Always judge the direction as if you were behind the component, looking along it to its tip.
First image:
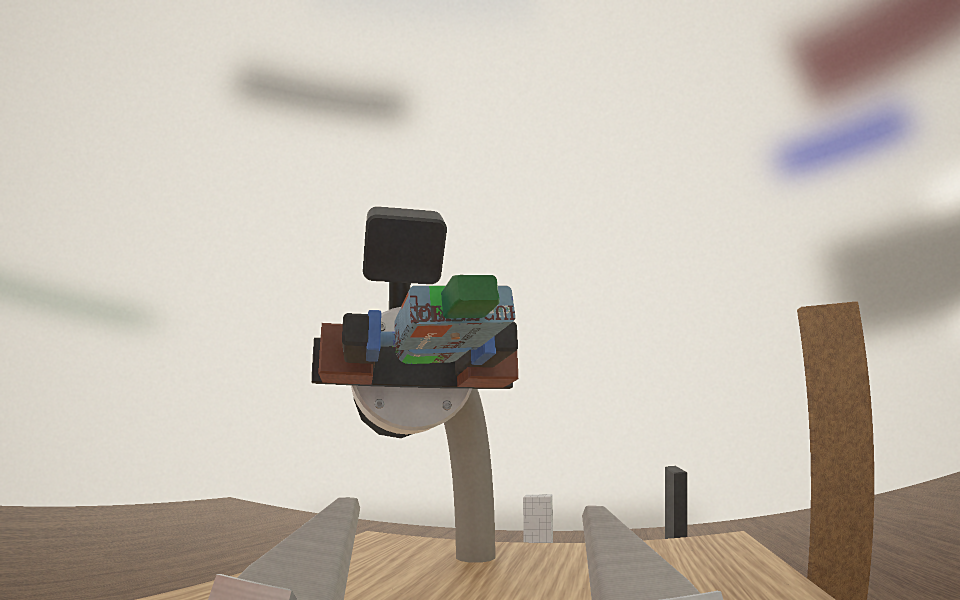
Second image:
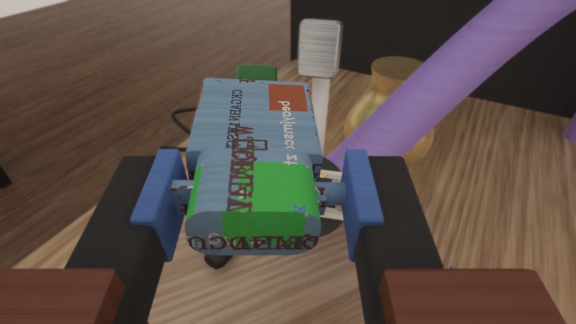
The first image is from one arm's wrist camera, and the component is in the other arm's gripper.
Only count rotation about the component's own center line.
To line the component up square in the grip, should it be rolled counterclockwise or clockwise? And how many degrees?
counterclockwise, 4.9 degrees
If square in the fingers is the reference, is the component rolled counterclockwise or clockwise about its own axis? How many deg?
clockwise, 4.9 degrees
